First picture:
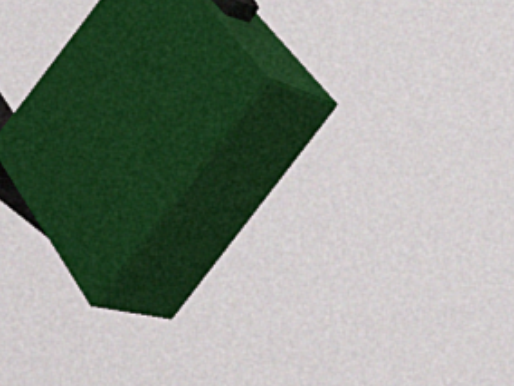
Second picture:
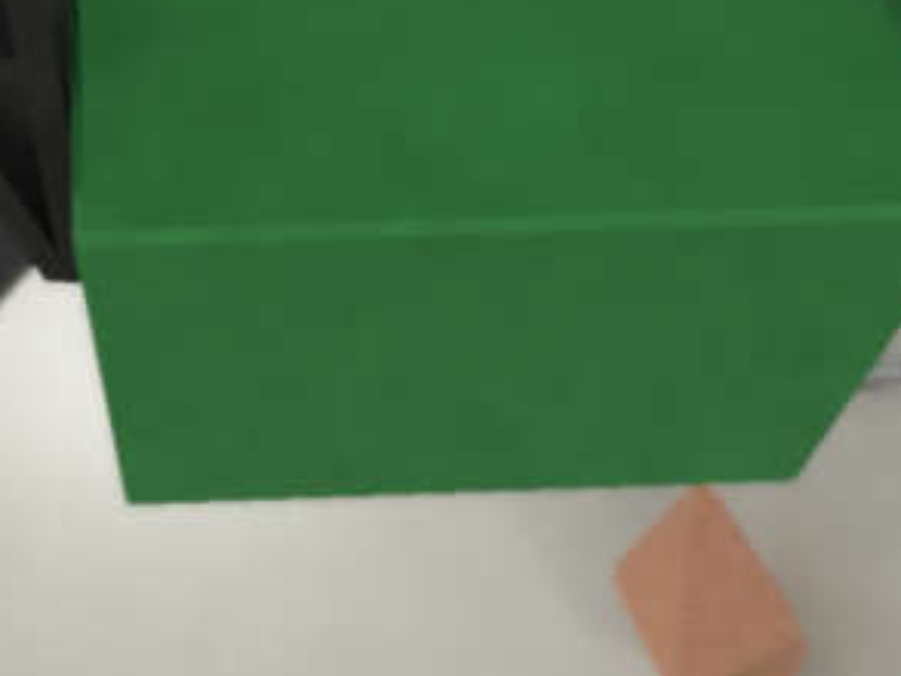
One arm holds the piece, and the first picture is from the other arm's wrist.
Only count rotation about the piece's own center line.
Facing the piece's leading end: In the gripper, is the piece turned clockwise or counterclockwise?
clockwise
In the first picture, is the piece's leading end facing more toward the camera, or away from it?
toward
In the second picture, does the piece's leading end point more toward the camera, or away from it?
away
